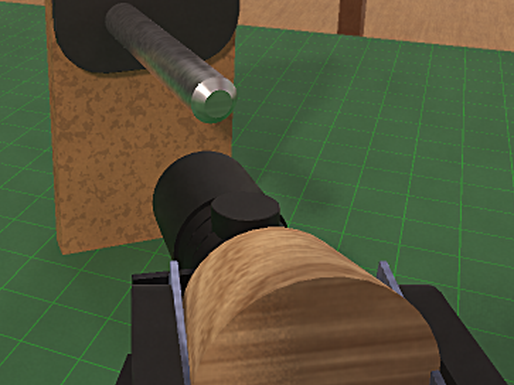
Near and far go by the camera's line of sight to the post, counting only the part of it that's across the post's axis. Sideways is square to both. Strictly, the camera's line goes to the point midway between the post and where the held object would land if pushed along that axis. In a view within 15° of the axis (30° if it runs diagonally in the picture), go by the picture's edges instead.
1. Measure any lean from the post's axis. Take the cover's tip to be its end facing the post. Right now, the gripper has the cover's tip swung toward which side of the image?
Right

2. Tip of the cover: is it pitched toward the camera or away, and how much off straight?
Away, 10°

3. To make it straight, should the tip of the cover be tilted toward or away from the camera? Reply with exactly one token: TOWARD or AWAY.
TOWARD

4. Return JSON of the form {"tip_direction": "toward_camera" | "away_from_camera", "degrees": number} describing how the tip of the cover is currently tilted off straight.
{"tip_direction": "away_from_camera", "degrees": 10}

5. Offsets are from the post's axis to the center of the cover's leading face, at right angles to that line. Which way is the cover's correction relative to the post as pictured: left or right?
Right

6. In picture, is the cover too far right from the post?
No

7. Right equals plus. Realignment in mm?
12 mm

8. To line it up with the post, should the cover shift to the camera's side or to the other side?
the camera's side
